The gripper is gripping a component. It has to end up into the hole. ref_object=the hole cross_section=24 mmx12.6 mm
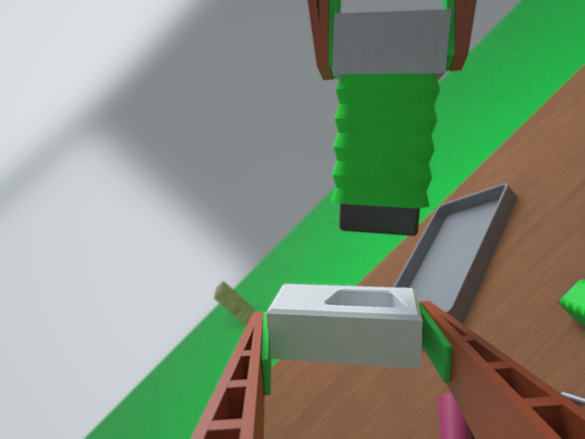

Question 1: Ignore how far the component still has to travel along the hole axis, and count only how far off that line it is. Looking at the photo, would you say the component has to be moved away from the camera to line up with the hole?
No

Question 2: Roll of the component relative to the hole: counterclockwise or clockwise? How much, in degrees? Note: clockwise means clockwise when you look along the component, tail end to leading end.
clockwise, 2.0°

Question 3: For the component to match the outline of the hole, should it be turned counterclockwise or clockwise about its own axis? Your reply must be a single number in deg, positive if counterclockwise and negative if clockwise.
2.0

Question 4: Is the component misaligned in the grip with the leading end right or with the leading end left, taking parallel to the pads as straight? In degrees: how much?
left, 3.7°

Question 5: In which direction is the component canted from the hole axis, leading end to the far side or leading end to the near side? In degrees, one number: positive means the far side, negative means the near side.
0.0

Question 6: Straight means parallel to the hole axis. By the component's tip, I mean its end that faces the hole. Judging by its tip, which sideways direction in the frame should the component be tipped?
Right
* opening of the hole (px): [365, 297]
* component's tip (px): [378, 229]
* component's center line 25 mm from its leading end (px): [383, 146]
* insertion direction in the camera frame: [0.04, 0.98, 0.21]
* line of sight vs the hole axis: 67.7°
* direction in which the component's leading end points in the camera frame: [-0.02, 0.98, 0.22]
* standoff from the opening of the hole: 21.5 mm
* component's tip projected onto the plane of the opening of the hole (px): [377, 295]
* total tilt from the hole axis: 3.4°
